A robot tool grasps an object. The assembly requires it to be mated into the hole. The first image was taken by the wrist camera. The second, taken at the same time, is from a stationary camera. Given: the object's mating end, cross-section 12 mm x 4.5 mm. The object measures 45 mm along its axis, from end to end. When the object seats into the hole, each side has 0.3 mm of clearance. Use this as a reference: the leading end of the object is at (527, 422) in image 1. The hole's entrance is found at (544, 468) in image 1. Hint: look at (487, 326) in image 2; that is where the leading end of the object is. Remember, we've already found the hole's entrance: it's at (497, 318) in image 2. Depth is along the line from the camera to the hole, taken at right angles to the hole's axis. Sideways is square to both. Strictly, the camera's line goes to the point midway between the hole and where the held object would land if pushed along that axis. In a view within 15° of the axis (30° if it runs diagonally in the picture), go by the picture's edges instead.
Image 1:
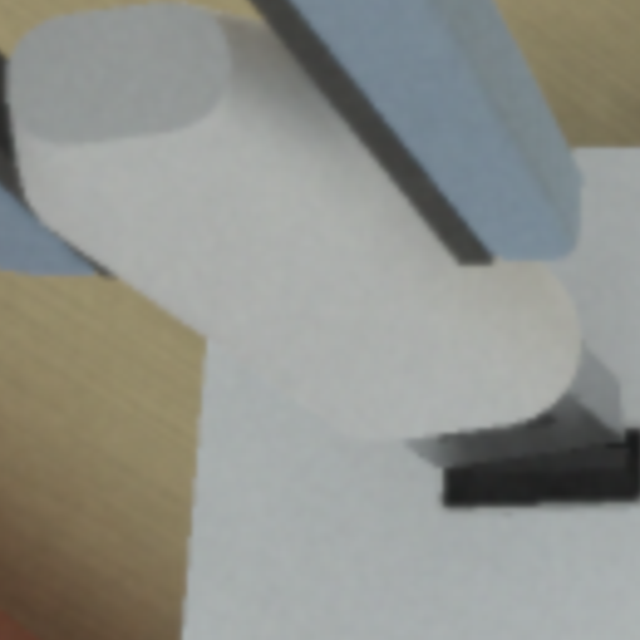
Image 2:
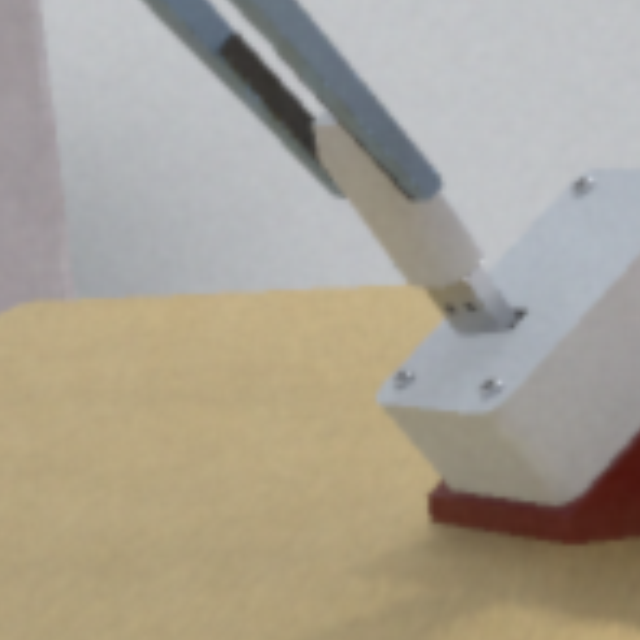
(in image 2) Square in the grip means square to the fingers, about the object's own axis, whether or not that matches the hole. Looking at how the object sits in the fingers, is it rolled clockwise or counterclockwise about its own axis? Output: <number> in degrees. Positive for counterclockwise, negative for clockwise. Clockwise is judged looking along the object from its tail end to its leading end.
6
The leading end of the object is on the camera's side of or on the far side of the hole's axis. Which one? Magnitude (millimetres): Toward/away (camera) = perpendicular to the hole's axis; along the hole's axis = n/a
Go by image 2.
camera's side, 2.0 mm
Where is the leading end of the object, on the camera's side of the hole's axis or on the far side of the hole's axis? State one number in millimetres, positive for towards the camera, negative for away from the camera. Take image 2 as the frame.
2.0
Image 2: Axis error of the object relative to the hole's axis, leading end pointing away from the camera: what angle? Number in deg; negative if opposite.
-2
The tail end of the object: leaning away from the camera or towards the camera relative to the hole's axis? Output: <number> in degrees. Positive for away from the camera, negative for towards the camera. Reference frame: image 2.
2
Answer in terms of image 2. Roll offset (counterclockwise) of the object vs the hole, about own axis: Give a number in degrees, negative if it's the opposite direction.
6
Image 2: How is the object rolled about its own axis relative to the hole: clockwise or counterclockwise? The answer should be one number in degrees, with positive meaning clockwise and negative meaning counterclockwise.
-6
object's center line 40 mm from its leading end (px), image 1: (185, 129)
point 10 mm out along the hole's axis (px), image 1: (481, 402)
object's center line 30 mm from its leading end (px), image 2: (387, 186)
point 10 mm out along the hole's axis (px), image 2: (460, 275)
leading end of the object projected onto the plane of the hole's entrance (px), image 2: (490, 329)
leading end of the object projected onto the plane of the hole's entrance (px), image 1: (531, 427)
